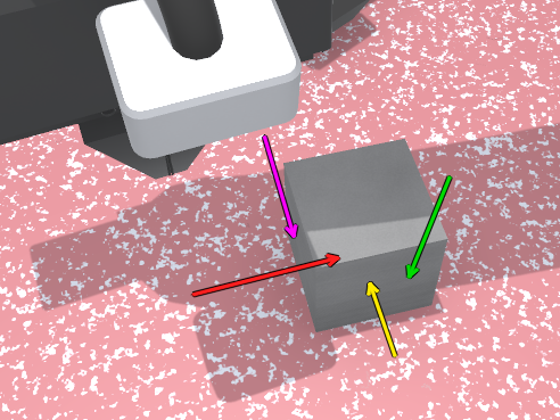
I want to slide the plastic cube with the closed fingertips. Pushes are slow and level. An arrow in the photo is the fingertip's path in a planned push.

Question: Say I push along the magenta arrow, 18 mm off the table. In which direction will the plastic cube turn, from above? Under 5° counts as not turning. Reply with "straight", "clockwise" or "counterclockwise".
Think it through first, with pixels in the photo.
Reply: The push goes from (264, 137) to (293, 235).
In the photo, it goes mostly down.
The center of mass is at (360, 236). Projected to the push's height, it's at (359, 247).
The push's line passes left of the center of mass.
Pushing down, left of the center of mass, turns it counterclockwise.
Answer: counterclockwise
